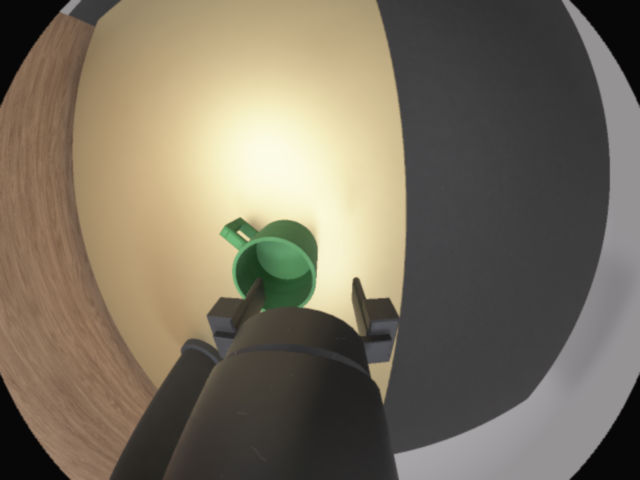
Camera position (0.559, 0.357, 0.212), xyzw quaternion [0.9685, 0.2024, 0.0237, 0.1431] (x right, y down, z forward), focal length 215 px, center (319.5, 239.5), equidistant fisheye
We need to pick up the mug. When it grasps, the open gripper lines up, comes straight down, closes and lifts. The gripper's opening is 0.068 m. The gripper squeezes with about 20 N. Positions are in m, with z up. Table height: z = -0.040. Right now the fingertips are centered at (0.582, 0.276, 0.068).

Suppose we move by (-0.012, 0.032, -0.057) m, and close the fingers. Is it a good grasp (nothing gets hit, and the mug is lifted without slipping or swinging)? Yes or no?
No
